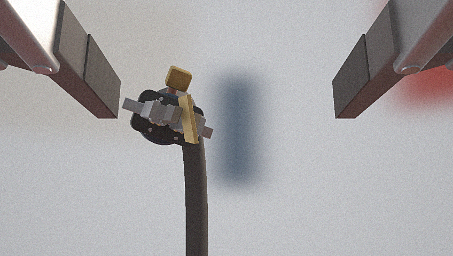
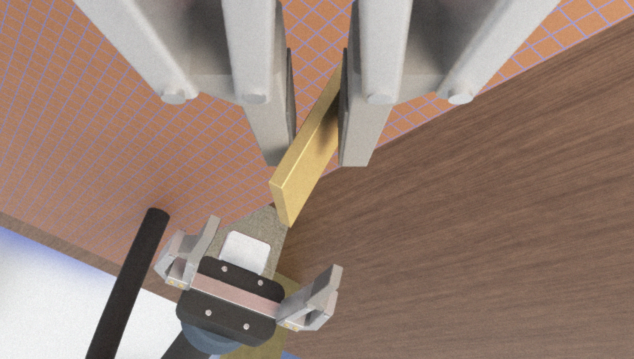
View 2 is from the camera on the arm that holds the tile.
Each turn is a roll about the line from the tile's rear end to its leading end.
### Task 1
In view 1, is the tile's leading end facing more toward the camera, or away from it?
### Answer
Toward

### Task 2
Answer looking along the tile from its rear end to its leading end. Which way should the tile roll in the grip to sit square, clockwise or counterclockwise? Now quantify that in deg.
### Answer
28.7 degrees counterclockwise

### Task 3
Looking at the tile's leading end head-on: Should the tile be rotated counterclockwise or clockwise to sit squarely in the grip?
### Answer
Clockwise
